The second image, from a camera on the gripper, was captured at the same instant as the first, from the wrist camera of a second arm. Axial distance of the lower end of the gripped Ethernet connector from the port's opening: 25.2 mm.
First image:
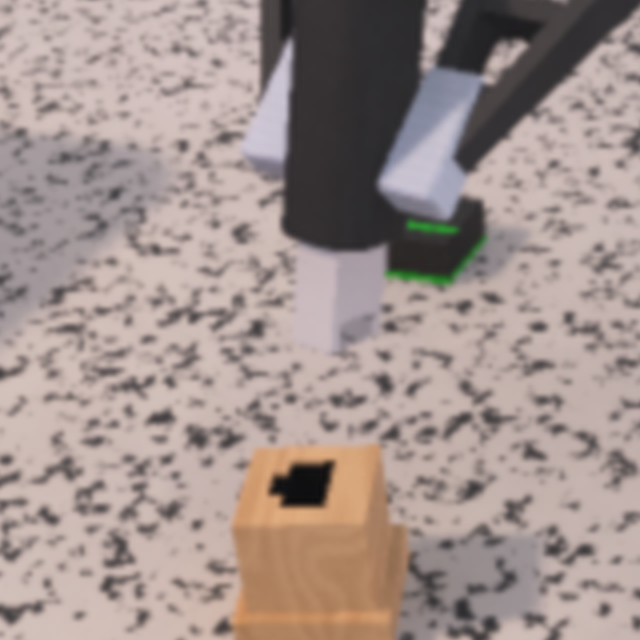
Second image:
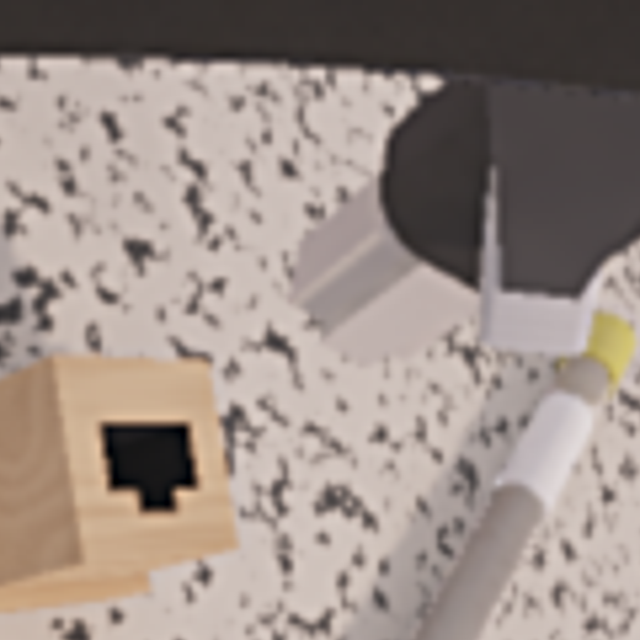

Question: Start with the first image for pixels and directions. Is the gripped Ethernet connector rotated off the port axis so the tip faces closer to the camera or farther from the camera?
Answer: closer
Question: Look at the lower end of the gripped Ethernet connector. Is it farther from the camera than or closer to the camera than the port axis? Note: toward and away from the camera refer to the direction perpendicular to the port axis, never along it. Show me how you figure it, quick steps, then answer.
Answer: The first image: tip at x=335, y=339, port at x=307, y=484
The second image: tip at x=350, y=303, port at x=150, y=455
Let g be the gap along the axis, d the offset away from the first image's camera, and s the offset to the right in the first image
s ≈ 6.9 mm
In the first image it looks 19.1 mm out along the axis: 0.83 g + 0.56 d - 0.01 s = 19.1
In the second image it looks 19.6 mm out along the axis: 0.69 g - 0.72 d = 19.6
Solving: g = 25.2 mm, d = -3.1 mm
Final answer: closer
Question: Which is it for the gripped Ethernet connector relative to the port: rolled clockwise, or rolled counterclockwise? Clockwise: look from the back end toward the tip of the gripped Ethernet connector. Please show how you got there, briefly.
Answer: Across its tip, its midline runs from x=310, y=331 to x=362, y=347
Matched to the port, that would run from x=304, y=335 to x=367, y=342
So it's rolled about 28° clockwise
Final answer: clockwise
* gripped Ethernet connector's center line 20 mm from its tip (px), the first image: x=346, y=198
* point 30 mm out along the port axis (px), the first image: x=280, y=305
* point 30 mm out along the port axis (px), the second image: x=400, y=373
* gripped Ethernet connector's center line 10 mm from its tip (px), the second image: x=423, y=247
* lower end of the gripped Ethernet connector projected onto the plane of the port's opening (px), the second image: x=150, y=380
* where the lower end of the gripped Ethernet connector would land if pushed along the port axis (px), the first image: x=356, y=489
